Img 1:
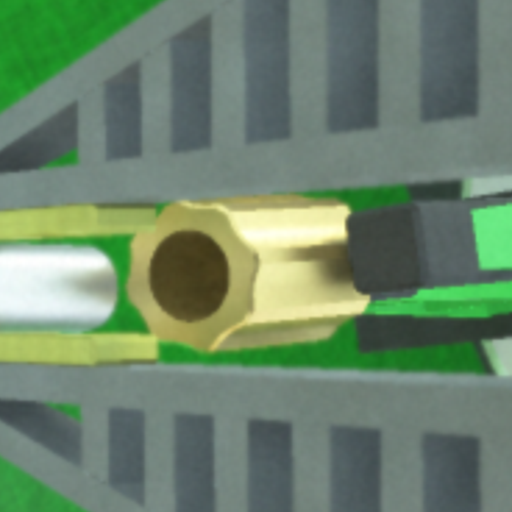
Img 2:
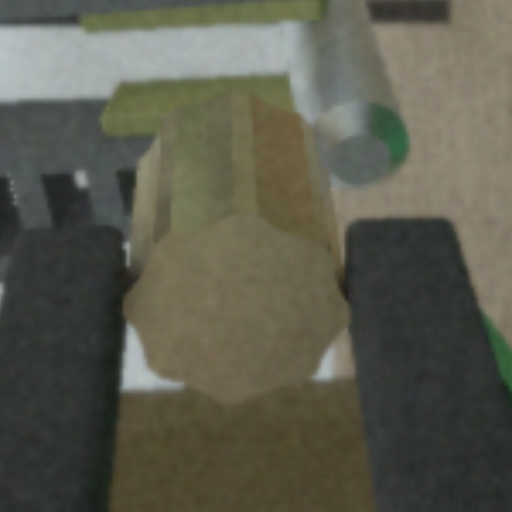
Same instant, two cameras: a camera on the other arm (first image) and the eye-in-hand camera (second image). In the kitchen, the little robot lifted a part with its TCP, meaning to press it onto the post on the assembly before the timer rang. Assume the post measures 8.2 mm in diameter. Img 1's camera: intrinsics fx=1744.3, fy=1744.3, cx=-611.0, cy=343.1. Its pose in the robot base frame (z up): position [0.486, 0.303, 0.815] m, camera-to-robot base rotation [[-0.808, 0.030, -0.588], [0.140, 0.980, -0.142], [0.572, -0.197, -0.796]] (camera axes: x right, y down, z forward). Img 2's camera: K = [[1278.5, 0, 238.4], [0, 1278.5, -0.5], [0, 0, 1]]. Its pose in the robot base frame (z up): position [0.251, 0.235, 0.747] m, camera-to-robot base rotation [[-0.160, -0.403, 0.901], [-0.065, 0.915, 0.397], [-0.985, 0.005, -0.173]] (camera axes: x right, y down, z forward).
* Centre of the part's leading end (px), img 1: x=188, y=275
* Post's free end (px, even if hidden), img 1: x=93, y=289
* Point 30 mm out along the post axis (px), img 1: x=283, y=291
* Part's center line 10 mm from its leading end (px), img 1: x=258, y=270
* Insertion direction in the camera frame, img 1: [-0.87, 0.01, -0.50]
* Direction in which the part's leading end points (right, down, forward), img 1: [-0.88, 0.07, -0.47]
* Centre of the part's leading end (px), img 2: x=233, y=173
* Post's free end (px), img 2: x=360, y=160
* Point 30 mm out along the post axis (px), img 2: x=439, y=464
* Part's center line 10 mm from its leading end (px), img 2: x=235, y=249
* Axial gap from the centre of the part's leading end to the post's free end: 1 mm
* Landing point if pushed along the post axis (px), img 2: x=232, y=167
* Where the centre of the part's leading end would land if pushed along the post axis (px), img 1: x=182, y=275

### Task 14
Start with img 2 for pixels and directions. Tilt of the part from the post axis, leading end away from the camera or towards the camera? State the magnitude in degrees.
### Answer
4 degrees away

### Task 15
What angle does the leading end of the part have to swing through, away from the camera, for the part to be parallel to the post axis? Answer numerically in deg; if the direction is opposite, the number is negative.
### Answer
-4

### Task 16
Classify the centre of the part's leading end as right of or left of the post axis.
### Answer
Left

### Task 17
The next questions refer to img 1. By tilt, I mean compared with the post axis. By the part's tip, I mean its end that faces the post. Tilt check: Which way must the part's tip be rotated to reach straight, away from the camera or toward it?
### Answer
The tip must be rotated 2° toward the camera.

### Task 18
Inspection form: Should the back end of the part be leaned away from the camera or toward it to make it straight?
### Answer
The back end should be leaned 2° away from the camera.
